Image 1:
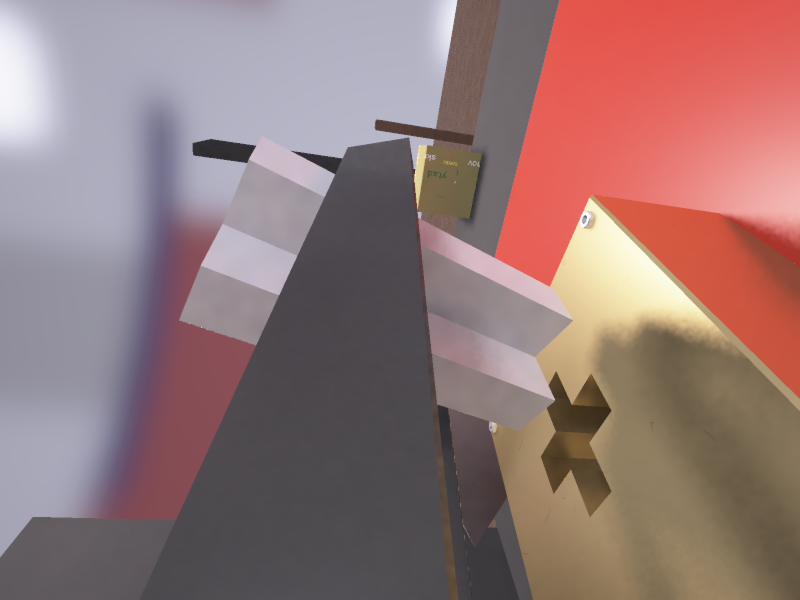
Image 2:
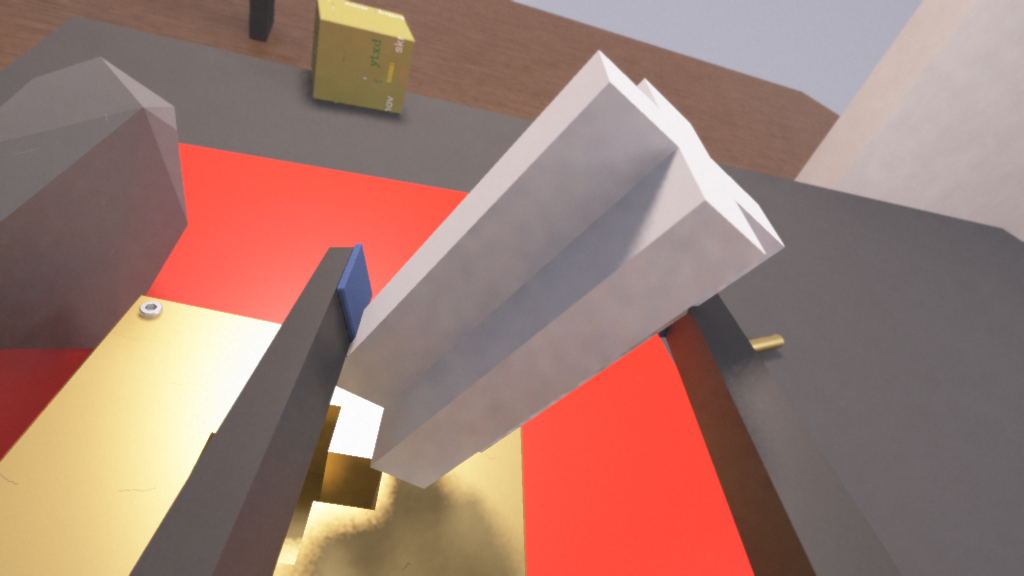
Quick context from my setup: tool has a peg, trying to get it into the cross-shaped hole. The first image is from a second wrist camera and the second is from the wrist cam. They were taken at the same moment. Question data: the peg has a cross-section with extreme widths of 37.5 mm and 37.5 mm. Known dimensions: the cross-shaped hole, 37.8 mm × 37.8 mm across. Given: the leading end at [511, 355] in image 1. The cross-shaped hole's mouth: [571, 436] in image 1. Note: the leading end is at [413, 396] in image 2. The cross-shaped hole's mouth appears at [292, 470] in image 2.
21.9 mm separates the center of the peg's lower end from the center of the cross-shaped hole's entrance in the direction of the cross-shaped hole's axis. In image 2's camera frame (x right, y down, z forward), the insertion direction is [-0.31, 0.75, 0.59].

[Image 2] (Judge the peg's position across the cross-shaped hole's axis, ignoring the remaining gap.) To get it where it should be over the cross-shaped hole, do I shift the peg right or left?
left

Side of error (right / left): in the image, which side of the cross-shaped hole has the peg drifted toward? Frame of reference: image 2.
Right

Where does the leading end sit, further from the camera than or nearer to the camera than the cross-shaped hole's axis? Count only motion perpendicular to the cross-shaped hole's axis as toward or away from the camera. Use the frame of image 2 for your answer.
further

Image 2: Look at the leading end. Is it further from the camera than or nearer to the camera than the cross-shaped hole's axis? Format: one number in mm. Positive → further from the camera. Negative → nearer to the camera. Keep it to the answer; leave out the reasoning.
+7

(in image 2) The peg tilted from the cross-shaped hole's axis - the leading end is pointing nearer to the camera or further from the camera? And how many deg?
further, 4°

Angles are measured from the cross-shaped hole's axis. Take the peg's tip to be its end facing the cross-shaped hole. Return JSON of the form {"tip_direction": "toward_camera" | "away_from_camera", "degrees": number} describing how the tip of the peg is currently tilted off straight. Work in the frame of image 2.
{"tip_direction": "away_from_camera", "degrees": 4}

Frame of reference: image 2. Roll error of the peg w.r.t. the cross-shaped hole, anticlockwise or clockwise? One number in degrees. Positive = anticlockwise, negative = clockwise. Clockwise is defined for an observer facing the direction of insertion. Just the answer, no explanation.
0

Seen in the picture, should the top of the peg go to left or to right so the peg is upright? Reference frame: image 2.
left

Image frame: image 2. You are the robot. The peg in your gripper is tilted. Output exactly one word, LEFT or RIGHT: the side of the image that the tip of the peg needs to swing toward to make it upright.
RIGHT
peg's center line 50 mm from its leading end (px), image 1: [332, 280]
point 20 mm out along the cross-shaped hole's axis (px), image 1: [502, 432]
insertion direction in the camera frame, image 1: [0.98, 0.10, 0.14]
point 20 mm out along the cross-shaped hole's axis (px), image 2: [298, 414]
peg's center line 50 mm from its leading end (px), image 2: [580, 252]
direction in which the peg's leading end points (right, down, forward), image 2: [-0.64, 0.57, 0.51]
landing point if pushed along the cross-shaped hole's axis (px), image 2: [394, 454]
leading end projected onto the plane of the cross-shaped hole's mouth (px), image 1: [591, 361]

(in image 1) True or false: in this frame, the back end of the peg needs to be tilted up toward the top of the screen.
False

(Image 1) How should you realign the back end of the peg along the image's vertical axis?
Tilt it down

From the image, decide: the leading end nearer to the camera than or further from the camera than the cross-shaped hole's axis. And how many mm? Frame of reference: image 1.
nearer, 10 mm
